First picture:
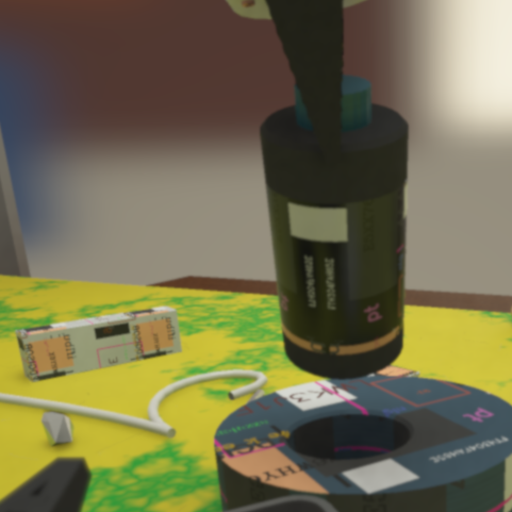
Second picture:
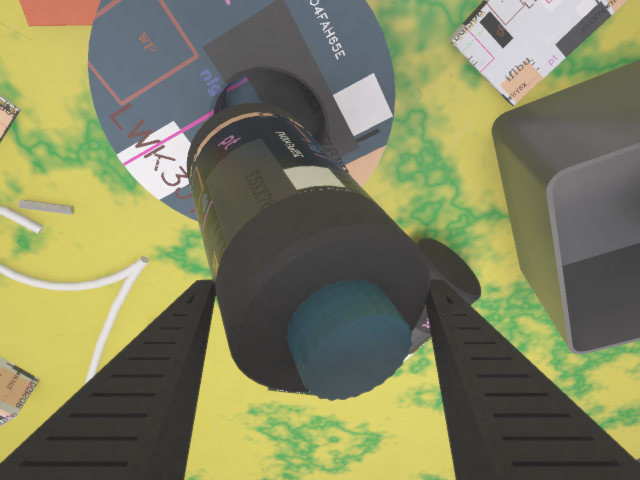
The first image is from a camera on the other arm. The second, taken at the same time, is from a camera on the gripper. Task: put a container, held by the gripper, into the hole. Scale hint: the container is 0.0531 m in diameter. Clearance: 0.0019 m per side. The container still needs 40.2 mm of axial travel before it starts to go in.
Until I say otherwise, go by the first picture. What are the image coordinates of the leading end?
x=344, y=346
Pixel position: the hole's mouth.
x=348, y=432
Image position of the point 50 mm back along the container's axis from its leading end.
x=339, y=243
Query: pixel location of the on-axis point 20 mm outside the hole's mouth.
x=346, y=391
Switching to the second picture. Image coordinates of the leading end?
x=251, y=164
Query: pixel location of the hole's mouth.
x=269, y=130
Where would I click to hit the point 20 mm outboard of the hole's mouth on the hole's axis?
x=264, y=145
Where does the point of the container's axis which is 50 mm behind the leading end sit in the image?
x=284, y=224
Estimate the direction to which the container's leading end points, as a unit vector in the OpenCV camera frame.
[-0.34, -0.53, 0.77]
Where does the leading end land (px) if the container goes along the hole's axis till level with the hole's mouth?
x=262, y=130
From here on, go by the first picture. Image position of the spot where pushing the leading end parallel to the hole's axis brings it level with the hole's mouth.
x=348, y=429
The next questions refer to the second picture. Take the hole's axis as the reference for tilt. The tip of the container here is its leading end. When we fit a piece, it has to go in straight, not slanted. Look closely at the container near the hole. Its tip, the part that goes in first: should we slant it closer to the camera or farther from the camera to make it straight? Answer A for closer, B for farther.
A
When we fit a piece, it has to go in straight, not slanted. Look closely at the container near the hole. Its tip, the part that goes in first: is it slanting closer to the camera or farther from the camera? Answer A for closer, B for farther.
B
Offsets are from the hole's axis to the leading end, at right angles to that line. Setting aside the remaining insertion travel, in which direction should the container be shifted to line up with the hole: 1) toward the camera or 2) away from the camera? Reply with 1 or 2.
1
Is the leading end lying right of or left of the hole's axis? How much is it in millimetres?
Left, 3.3 mm
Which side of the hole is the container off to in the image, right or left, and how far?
Left, 3.3 mm
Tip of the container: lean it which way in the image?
Right
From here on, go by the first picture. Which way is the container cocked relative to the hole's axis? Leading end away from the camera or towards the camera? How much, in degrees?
Away, 20 deg
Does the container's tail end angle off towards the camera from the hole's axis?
Yes
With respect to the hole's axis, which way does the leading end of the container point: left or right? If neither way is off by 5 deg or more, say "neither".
neither
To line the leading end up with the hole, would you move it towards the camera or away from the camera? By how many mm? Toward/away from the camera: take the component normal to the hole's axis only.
Towards, 3.5 mm
